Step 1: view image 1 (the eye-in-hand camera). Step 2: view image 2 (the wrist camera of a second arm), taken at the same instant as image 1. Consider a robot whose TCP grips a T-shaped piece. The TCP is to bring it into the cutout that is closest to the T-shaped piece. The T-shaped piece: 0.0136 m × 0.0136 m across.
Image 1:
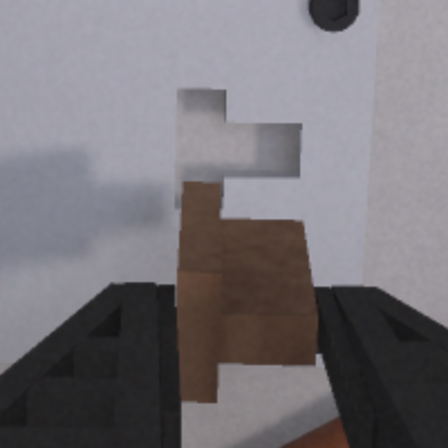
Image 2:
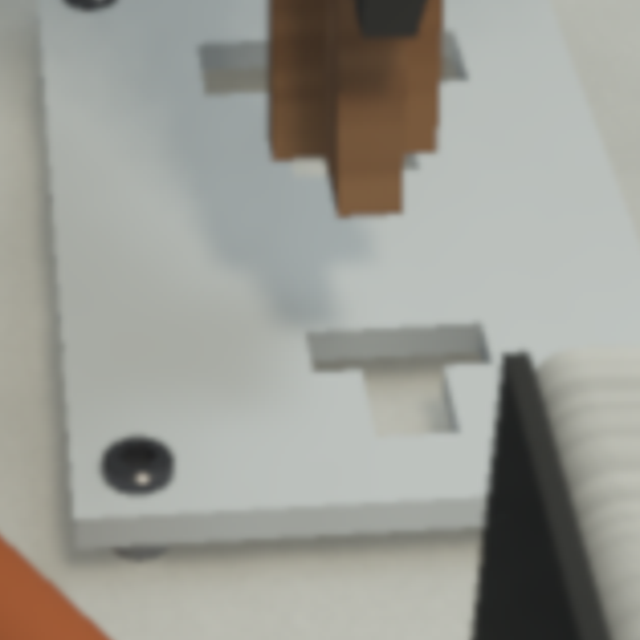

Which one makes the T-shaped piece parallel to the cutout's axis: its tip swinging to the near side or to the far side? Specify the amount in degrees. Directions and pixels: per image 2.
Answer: 2° to the far side
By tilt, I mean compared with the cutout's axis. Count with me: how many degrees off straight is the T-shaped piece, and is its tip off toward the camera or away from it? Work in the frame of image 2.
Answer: 2 degrees, toward the camera.
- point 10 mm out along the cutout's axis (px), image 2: [409, 283]
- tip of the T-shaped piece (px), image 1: [241, 240]
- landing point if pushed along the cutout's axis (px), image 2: [352, 379]
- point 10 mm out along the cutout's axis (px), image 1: [242, 174]
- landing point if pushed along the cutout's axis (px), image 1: [233, 184]
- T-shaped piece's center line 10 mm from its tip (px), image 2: [361, 64]
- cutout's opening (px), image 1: [238, 150]
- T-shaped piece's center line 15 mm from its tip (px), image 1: [243, 288]
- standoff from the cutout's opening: 0.0209 m
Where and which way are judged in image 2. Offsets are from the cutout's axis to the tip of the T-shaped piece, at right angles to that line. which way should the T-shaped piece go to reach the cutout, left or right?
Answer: right
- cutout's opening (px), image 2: [405, 379]
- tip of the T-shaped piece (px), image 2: [359, 173]
